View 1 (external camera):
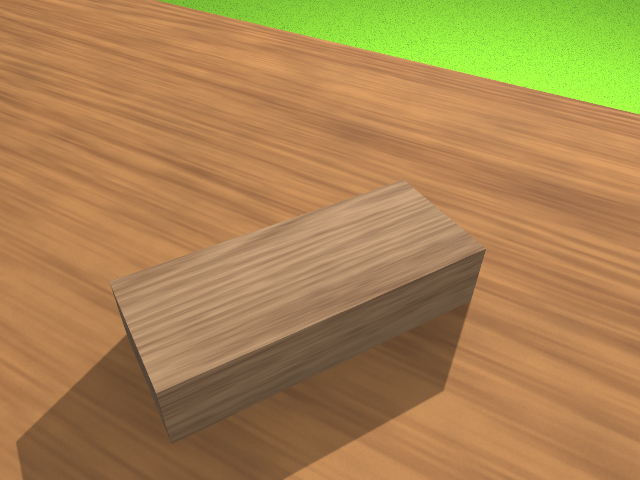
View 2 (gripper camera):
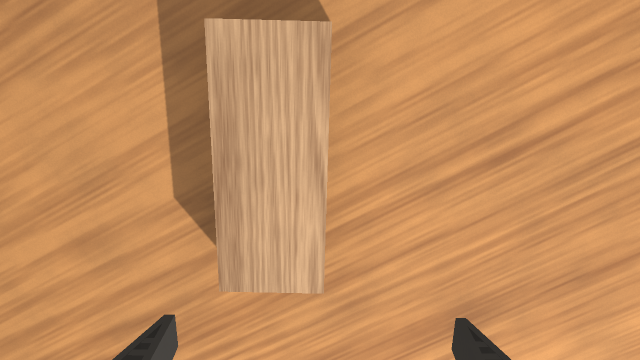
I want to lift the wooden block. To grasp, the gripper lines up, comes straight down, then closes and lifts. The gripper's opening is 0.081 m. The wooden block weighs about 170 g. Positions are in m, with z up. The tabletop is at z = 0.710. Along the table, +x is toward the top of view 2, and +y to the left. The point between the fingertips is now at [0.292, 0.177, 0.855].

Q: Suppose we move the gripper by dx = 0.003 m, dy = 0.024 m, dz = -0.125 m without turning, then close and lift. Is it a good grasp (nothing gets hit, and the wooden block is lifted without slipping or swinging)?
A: Yes.
